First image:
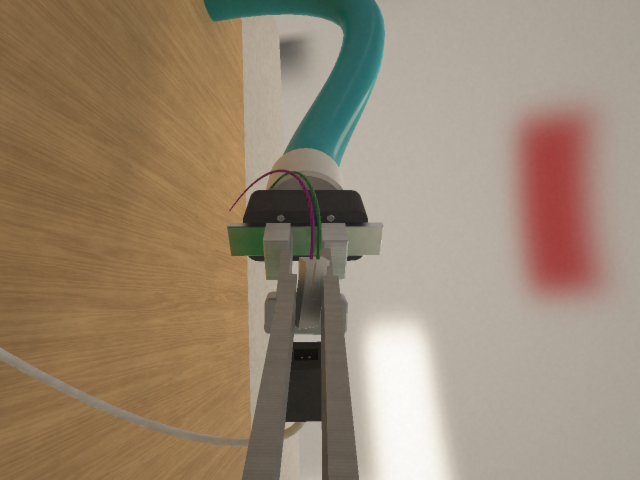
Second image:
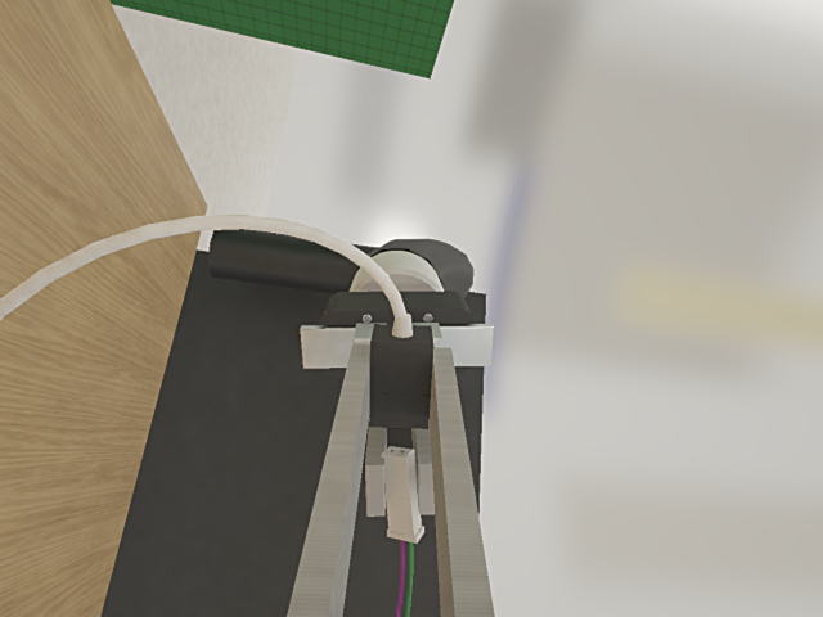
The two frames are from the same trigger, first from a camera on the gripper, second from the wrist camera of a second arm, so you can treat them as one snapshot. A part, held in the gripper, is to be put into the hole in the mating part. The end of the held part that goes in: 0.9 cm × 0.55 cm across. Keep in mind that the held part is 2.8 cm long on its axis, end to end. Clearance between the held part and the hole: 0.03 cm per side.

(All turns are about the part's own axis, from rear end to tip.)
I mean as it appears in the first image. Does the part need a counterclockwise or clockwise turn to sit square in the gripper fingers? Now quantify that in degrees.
clockwise, 28°
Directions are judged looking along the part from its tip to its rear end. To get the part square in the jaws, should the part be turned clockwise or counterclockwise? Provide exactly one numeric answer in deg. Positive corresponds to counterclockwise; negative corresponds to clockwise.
28
